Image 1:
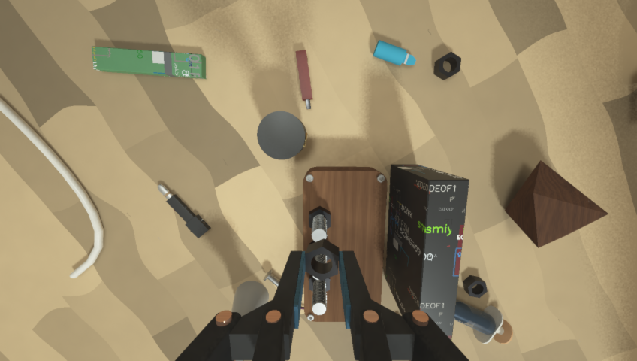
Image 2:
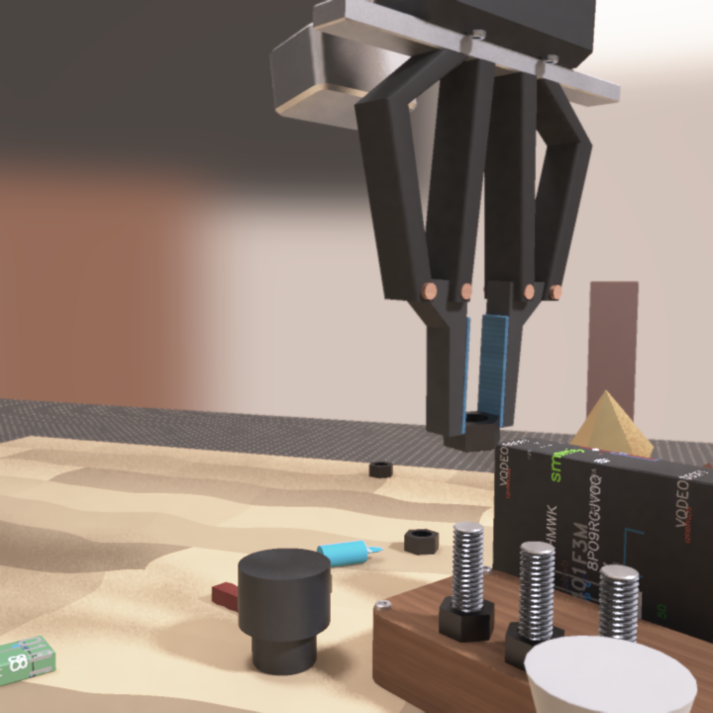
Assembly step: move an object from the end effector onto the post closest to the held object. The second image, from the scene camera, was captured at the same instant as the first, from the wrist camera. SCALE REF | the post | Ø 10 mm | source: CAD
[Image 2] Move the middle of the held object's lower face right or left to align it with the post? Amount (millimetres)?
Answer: 0.6 mm left
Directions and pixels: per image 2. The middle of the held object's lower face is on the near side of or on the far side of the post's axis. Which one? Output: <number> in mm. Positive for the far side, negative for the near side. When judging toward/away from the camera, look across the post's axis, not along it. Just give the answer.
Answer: 2.8
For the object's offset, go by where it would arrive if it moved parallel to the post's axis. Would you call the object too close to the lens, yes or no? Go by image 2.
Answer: No
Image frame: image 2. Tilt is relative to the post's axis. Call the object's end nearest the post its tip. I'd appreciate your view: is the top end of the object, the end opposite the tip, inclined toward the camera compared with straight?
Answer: Yes
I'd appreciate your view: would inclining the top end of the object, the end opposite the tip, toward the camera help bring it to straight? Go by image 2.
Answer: No
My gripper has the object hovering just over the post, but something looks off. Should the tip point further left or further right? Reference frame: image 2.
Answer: Further left.
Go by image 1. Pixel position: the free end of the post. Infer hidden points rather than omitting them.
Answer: (319, 235)
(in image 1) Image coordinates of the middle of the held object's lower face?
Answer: (323, 254)
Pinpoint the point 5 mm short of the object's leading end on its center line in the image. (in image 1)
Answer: (322, 259)
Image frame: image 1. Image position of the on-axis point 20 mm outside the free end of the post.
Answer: (318, 251)
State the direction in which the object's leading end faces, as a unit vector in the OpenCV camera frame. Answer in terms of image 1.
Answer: [0.10, -0.22, 0.97]
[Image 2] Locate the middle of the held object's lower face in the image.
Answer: (472, 444)
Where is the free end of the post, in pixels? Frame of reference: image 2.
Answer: (468, 525)
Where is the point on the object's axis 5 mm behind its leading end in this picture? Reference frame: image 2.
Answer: (471, 428)
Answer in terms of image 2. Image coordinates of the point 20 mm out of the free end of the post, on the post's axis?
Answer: (469, 462)
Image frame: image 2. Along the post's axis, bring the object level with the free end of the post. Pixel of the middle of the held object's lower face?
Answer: (470, 523)
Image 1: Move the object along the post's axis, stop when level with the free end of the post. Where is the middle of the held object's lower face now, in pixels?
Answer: (323, 233)
